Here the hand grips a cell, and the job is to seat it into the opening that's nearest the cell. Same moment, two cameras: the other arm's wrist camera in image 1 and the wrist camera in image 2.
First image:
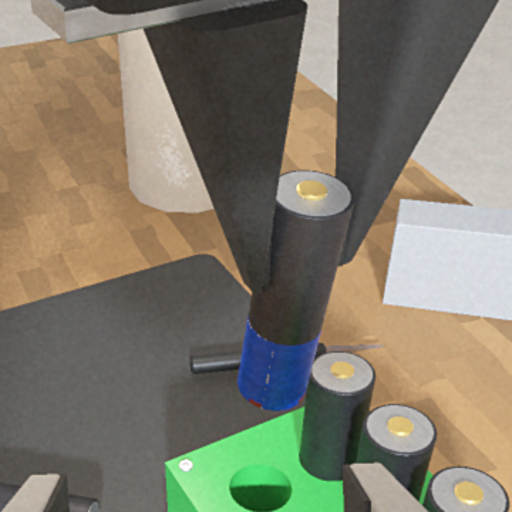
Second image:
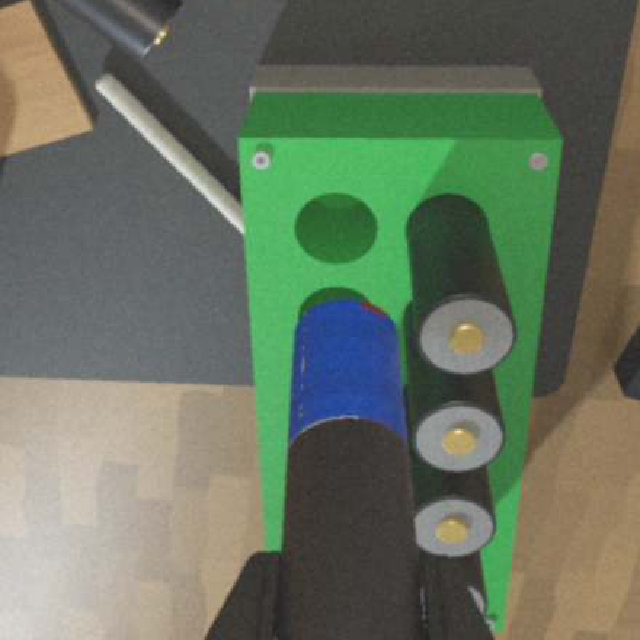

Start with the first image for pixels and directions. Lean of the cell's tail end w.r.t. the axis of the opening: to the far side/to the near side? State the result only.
near side
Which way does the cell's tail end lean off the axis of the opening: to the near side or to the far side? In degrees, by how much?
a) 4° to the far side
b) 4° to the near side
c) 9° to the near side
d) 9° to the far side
b
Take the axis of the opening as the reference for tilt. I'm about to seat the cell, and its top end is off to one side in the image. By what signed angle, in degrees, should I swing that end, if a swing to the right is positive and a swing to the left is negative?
-5°
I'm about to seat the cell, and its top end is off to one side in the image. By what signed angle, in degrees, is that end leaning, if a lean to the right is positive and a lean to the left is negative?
5°
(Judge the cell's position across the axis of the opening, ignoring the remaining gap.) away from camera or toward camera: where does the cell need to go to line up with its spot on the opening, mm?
toward camera, 4.0 mm
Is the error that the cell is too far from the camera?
Yes
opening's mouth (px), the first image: (260, 487)
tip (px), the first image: (271, 385)
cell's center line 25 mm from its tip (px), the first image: (283, 326)
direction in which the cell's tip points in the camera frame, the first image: [-0.03, 0.69, 0.73]
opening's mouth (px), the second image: (336, 229)
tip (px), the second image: (345, 336)
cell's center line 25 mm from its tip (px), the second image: (347, 443)
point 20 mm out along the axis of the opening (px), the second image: (333, 275)
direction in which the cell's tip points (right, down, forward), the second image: [-0.02, -0.50, 0.86]
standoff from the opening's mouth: 44.1 mm
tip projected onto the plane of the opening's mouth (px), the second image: (349, 221)
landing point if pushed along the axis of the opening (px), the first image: (264, 479)
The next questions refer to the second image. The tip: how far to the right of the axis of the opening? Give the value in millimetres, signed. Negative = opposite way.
3.2
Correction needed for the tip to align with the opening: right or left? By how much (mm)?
3.2 mm left
